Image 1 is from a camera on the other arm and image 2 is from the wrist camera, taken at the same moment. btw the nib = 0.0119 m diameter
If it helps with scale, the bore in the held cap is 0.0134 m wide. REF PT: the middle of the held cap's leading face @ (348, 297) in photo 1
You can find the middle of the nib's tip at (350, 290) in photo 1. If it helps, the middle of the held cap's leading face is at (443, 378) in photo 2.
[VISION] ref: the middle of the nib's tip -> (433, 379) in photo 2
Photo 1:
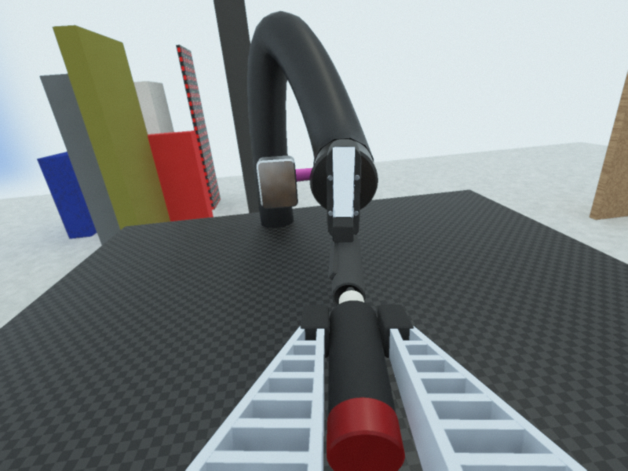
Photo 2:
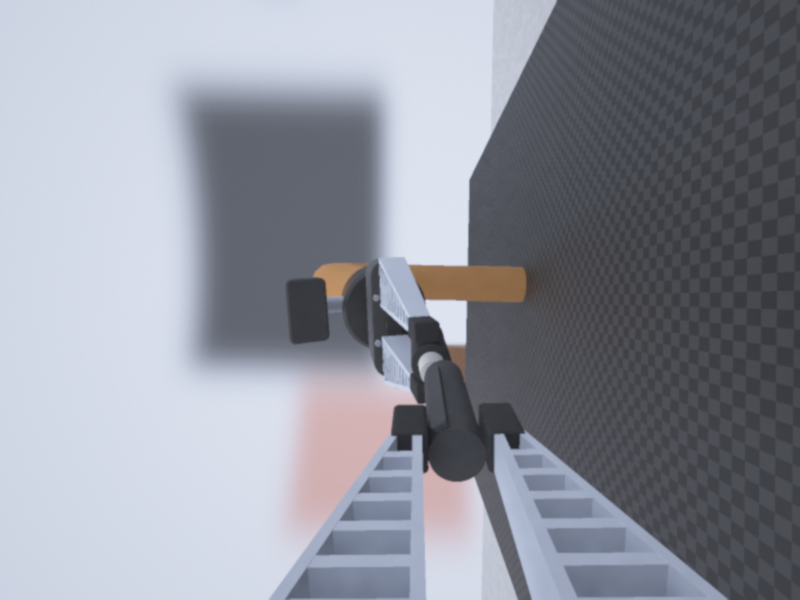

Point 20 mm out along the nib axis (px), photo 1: (348, 268)
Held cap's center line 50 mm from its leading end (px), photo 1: (347, 248)
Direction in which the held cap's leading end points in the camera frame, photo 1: [-0.07, 0.39, -0.92]
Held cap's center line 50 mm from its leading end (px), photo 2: (454, 442)
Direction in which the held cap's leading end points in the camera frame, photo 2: [0.02, -0.17, 0.99]
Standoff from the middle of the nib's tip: 0.0004 m
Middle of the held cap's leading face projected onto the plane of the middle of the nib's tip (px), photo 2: (443, 377)
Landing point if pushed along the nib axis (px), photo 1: (348, 297)
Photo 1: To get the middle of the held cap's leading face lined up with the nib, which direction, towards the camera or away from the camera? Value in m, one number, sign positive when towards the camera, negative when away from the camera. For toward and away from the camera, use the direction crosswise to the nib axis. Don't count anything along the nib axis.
+0.0038
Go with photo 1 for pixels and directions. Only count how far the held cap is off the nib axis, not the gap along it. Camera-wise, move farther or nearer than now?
Nearer
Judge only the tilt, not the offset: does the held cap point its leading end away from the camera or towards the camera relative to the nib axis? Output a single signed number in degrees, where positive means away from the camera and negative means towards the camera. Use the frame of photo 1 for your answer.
+1
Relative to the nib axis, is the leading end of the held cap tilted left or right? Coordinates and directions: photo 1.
Left
